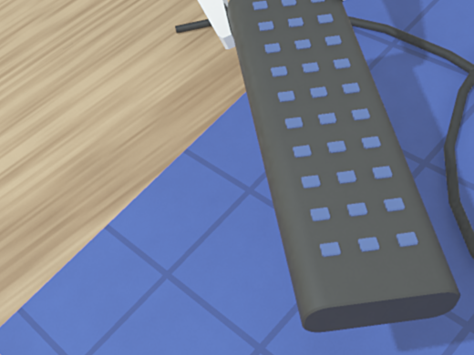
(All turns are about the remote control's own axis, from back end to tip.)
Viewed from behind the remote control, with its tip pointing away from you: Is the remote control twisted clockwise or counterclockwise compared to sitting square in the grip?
Counterclockwise

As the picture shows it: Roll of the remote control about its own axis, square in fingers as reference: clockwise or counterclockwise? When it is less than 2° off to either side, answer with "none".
Clockwise

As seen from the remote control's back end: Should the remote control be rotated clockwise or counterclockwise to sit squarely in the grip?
Clockwise

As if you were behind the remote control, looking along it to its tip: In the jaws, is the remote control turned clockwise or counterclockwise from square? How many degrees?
Counterclockwise, 21°

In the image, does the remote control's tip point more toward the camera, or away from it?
Toward
